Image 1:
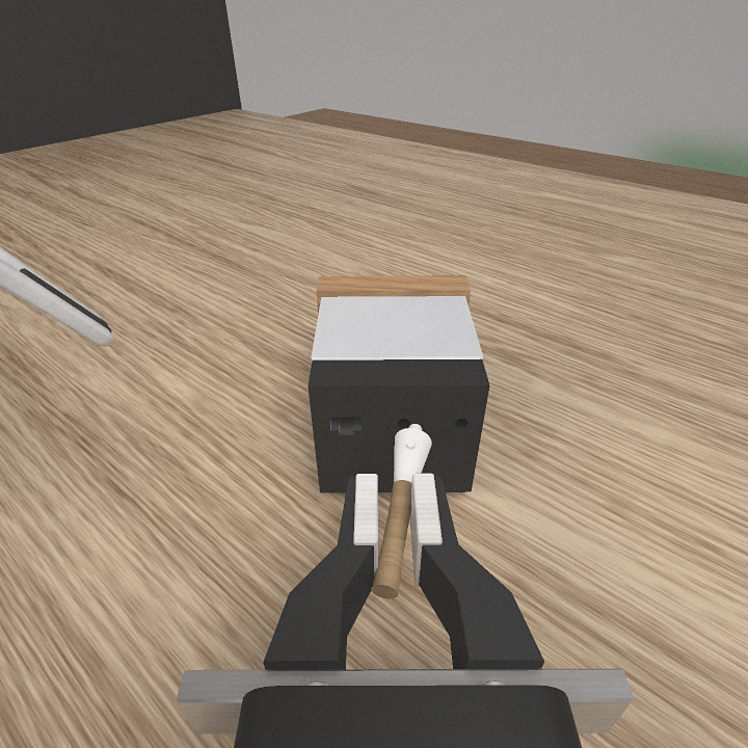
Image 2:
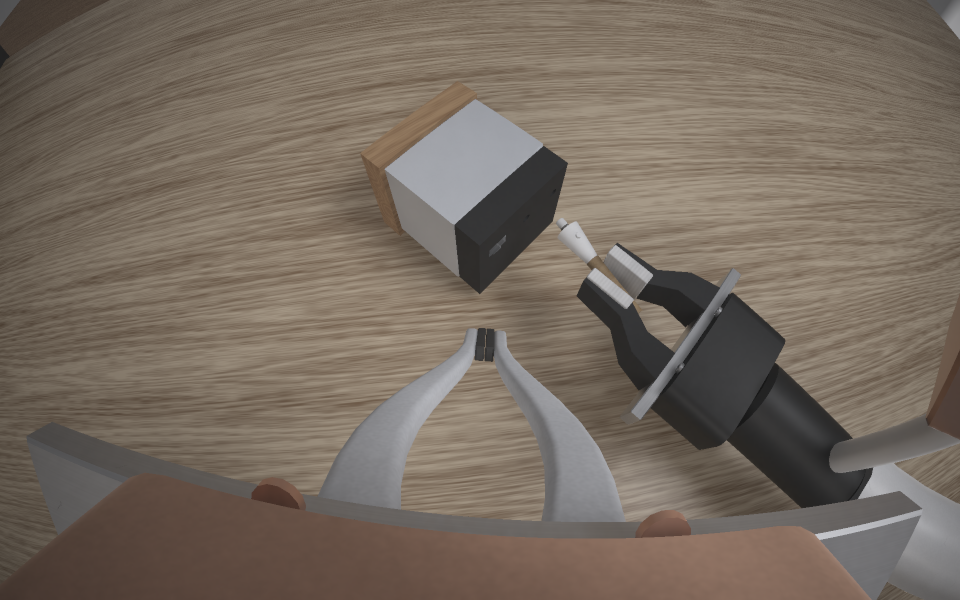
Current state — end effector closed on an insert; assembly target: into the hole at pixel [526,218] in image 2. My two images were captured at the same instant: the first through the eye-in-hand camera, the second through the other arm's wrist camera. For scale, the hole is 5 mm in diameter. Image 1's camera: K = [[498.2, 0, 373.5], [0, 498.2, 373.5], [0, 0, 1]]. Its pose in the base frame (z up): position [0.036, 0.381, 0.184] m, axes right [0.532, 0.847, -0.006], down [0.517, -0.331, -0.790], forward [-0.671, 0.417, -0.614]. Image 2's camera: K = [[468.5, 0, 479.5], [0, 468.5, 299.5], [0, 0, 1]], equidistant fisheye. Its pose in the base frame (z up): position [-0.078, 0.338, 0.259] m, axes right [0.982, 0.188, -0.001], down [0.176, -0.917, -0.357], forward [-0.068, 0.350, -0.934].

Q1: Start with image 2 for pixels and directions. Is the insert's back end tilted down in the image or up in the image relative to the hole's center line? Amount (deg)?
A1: Down, 11°
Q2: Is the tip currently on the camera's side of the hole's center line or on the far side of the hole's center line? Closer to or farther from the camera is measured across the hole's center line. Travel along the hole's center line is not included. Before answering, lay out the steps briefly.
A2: Image 2: tip at (559, 220), hole at (526, 218)
Image 1: tip at (415, 427), hole at (403, 423)
Let g be the gap along the axis, d the offset away from image 2's camera, and s the offset downward in image 2
s ≈ -9.3 mm
In image 2 it looks 13.3 mm out along the axis: 0.96 g + 0.28 d + 0.01 s = 13.3
In image 1 it looks 1.7 mm out along the axis: 0.69 g + 0.66 d + 0.29 s = 1.7
Solving: g = 17.3 mm, d = -11.4 mm
Answer: Camera's side
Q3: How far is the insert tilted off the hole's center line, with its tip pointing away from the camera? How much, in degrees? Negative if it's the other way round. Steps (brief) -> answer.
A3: If it were straight, the insert would be seen about 77° from end-on
It's seen about 74° from end-on
Its back end leans 77 - 74 = 3° towards the camera, so its tip points away from the camera
Answer: 3
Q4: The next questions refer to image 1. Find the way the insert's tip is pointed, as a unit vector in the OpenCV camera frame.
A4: [0.20, -0.64, 0.74]
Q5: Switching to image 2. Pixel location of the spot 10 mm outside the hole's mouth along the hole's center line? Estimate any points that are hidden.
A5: (541, 229)
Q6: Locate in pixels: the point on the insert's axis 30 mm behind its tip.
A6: (598, 267)
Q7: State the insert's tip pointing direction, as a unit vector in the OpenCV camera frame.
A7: [-0.58, -0.78, 0.25]
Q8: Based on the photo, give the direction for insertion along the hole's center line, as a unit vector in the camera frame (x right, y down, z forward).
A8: [-0.73, -0.64, 0.24]
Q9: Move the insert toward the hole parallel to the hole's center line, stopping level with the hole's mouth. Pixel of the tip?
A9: (532, 200)
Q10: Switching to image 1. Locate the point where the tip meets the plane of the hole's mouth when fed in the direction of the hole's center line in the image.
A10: (412, 395)
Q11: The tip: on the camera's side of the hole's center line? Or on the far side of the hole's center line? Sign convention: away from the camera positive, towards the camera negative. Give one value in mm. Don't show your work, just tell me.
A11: -13.8
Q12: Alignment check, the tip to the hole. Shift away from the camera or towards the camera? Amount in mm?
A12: Away, 13.8 mm
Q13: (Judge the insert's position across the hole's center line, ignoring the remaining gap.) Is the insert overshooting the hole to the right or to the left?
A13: right
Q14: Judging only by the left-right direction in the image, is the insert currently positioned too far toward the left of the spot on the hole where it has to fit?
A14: No
